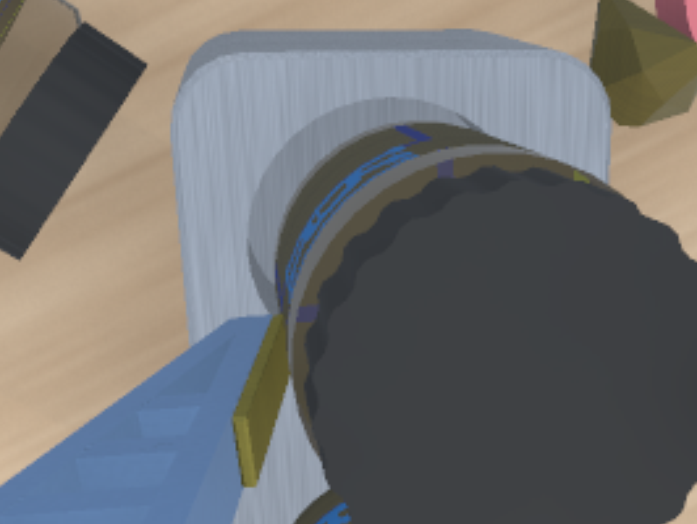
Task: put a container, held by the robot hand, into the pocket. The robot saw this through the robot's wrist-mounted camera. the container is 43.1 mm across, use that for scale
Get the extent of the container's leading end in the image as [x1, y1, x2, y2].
[287, 134, 543, 389]
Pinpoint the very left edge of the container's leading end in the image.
[287, 273]
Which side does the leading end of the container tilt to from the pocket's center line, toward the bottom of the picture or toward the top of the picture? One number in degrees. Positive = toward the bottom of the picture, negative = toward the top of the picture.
4
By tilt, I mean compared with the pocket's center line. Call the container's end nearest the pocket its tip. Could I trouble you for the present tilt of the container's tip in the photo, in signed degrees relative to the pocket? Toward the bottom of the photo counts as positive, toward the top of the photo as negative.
+4°
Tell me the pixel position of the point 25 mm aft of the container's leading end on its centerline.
[450, 302]
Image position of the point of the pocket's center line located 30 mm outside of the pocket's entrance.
[425, 295]
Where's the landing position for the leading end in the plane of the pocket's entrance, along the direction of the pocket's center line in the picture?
[406, 245]
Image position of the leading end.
[419, 265]
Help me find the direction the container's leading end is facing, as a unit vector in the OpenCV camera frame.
[-0.22, -0.27, 0.94]
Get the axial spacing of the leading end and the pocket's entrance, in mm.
12.5
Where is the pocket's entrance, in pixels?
[392, 242]
